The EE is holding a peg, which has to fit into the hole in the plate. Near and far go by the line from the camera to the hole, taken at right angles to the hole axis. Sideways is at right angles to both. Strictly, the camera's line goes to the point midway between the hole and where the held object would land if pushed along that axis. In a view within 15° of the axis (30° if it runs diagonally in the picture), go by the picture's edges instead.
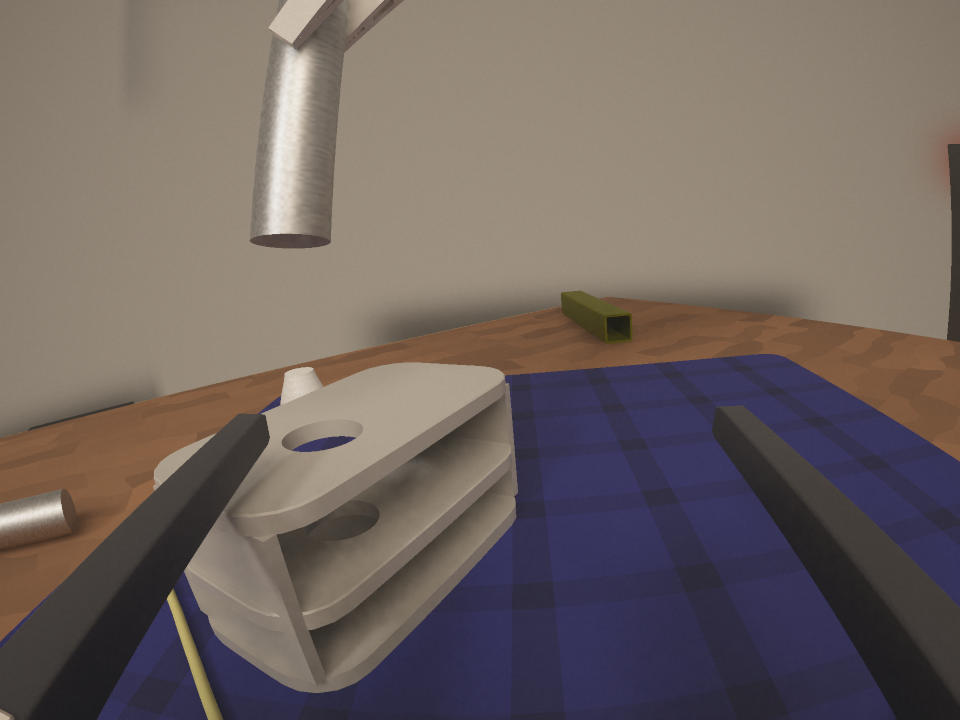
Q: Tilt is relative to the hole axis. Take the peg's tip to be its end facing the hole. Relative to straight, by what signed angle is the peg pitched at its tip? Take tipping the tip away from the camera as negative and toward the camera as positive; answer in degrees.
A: +10°
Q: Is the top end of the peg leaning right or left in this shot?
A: Right.
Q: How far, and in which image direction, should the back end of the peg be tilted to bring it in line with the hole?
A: 10° to the left
